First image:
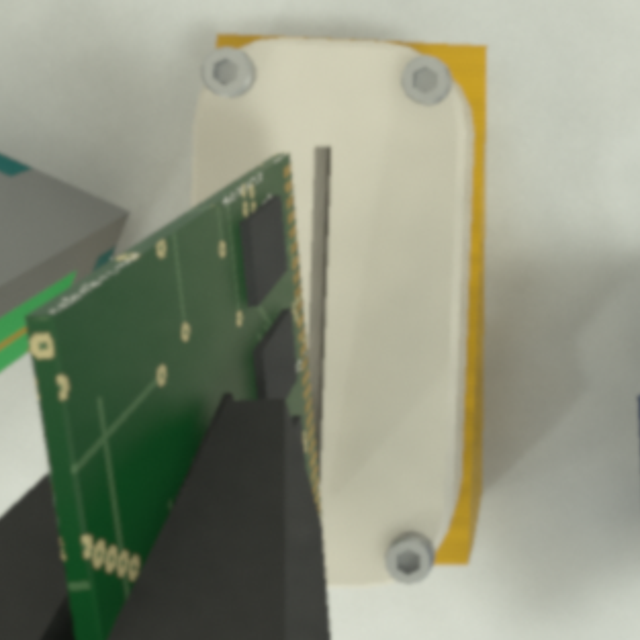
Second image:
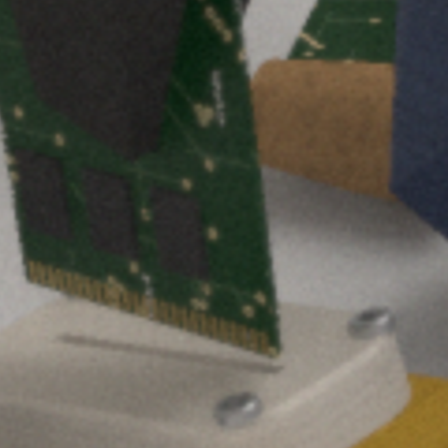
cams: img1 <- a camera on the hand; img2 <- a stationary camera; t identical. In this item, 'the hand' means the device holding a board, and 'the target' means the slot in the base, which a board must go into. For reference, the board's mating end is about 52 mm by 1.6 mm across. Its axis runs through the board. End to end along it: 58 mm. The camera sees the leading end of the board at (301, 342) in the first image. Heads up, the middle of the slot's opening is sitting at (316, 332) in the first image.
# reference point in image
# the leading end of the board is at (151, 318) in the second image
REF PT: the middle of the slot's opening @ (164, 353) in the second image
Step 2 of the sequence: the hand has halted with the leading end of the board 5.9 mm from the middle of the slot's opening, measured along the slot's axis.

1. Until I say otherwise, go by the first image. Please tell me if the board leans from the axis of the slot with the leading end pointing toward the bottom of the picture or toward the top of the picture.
Up
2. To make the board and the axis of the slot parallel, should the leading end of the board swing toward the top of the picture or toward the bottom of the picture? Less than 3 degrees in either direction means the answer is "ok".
Down
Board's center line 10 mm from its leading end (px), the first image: (282, 375)
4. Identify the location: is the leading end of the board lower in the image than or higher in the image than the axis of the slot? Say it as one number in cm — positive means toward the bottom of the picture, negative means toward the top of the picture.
0.0
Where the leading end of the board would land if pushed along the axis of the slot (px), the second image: (164, 354)
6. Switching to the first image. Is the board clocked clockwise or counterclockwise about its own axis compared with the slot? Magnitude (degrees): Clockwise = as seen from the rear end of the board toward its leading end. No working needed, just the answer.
Counterclockwise, 3.7 degrees
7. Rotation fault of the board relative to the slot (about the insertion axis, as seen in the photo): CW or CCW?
CCW
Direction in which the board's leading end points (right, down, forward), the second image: [0.05, 0.82, 0.56]
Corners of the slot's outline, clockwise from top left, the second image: (51, 340), (63, 333), (285, 366), (274, 374)
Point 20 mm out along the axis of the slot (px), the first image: (263, 368)
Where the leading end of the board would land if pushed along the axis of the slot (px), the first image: (314, 333)
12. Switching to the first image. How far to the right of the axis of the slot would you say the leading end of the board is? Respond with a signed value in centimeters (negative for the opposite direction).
0.0
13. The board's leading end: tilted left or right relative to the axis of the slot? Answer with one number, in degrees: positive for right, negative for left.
-5.2
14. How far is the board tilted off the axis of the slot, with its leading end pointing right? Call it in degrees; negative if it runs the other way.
-5.2
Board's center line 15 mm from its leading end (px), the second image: (137, 224)
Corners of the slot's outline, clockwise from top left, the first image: (314, 145), (331, 146), (319, 516), (302, 516)
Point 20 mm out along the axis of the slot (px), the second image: (121, 230)
